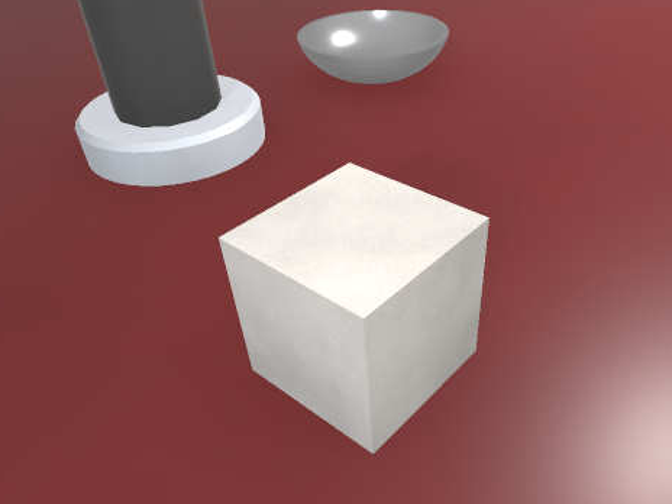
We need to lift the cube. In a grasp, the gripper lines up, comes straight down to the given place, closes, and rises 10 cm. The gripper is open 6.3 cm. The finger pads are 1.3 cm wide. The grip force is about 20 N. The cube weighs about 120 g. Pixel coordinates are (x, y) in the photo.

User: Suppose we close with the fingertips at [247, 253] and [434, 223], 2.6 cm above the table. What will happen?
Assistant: It slips out as the fingers close.
